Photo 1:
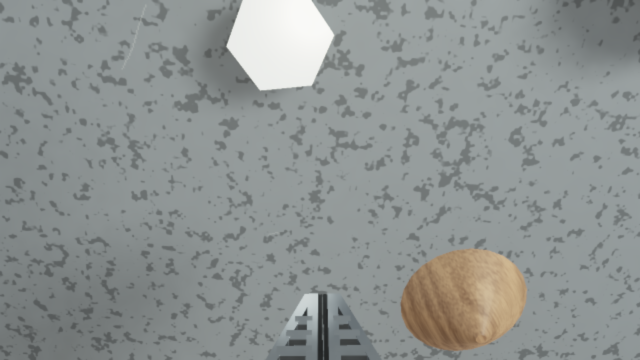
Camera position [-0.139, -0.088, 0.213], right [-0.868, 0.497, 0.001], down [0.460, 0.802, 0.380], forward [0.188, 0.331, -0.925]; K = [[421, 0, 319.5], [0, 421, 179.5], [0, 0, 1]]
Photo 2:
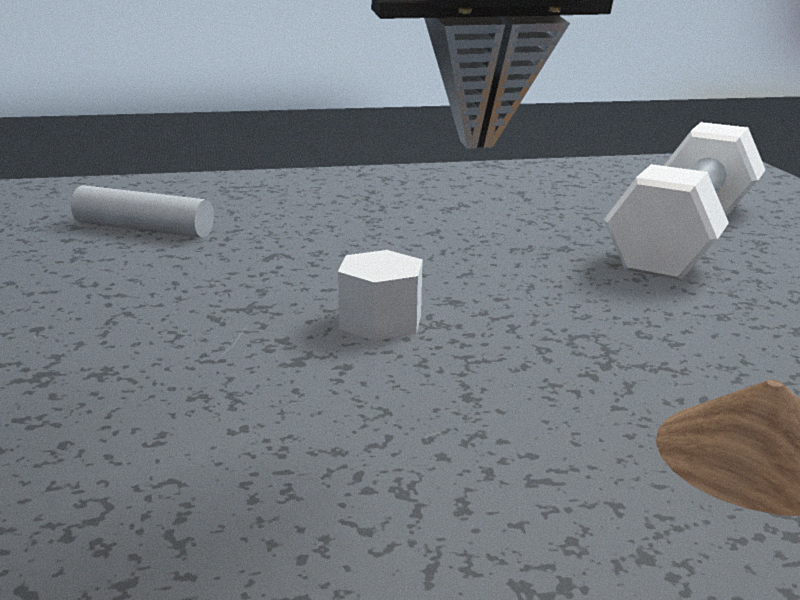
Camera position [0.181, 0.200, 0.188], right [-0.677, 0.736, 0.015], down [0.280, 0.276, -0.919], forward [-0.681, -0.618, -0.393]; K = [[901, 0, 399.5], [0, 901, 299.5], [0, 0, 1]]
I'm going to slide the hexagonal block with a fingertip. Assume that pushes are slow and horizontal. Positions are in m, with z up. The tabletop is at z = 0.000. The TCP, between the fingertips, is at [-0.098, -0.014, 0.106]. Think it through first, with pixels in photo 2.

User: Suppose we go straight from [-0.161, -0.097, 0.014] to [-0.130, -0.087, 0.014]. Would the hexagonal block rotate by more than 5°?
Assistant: Center of mass: [380, 294]
Path: [420, 268] to [393, 288]
Looking along the push, its line passes 0.001 m left of the center of mass.
That leaves almost no lever to turn it.
Answer: No.
